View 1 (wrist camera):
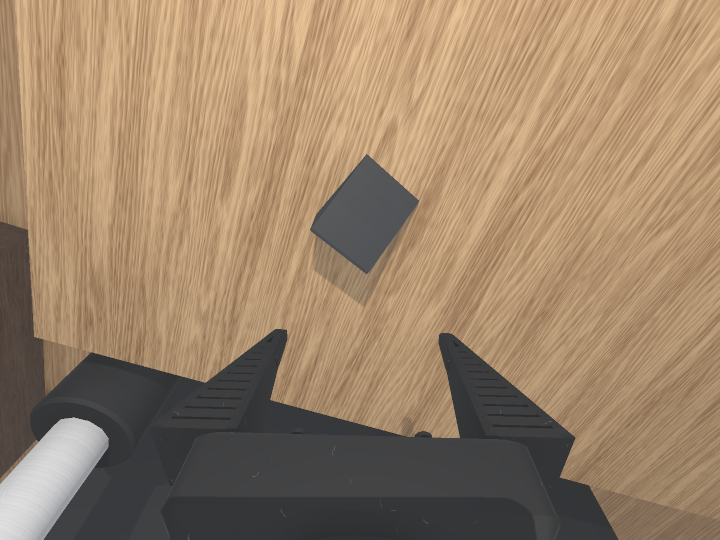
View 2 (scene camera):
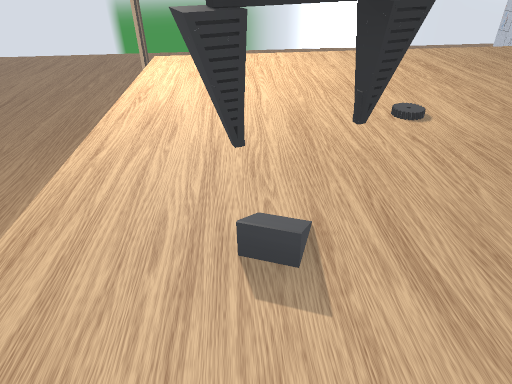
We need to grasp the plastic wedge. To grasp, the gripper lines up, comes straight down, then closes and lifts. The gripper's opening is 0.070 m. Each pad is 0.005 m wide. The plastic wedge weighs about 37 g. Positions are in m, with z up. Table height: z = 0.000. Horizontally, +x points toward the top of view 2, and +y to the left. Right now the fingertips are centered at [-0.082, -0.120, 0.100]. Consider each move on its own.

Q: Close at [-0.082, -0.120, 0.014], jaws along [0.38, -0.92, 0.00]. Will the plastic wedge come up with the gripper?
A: No

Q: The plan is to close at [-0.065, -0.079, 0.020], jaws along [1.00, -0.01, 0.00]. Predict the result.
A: It slips out as the fingers close.
